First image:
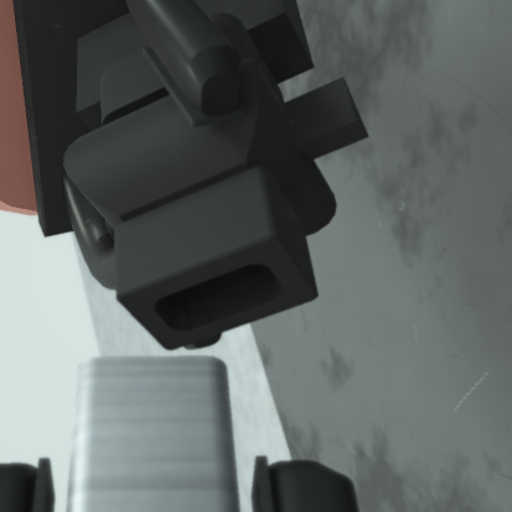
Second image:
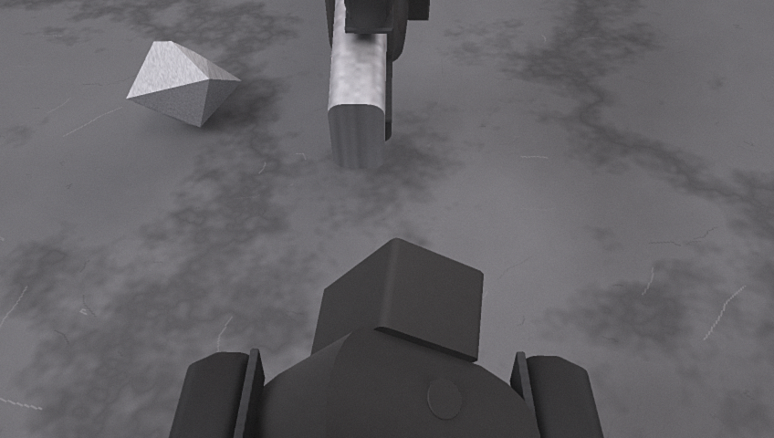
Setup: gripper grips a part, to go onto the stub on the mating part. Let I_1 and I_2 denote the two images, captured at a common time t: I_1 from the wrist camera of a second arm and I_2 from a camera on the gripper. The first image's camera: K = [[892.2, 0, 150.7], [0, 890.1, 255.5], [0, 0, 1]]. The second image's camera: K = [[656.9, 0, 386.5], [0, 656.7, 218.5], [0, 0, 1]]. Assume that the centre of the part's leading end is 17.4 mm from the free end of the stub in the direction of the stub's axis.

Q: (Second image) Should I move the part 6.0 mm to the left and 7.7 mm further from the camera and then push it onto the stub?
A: No. That move goes the wrong way. Swing the part's rear end 7.3° to the right, pivoting on its leading end. Roll it 29.0° anticlockwise, as seen from its rear end. Shift the part 6.0 mm to the left and 7.7 mm nearer to the camera. Then slide it straight on.
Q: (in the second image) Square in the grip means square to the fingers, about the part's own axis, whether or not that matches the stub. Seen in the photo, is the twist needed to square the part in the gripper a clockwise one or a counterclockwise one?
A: It's a counterclockwise twist.
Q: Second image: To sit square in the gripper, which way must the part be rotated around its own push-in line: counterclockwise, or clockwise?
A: It must be rotated counterclockwise, by 29.2 degrees.
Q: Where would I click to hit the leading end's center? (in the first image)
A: [218, 298]
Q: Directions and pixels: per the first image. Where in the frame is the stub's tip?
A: [152, 381]
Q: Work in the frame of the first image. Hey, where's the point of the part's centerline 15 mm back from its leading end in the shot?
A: [207, 207]
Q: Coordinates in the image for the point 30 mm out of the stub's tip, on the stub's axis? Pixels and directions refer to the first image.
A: [150, 194]
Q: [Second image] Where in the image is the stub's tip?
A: [357, 138]
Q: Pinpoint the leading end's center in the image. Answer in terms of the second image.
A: [399, 281]
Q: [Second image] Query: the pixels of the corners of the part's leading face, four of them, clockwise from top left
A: [322, 289], [394, 234], [487, 272], [402, 317]
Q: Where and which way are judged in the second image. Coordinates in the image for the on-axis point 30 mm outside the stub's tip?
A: [348, 355]
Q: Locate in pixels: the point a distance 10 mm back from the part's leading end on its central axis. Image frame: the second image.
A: [389, 353]
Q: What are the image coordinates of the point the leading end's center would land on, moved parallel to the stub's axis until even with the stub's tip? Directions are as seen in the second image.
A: [399, 170]
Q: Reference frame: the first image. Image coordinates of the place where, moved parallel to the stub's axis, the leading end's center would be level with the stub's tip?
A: [228, 417]
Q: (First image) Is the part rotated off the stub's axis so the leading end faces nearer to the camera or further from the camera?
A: Further
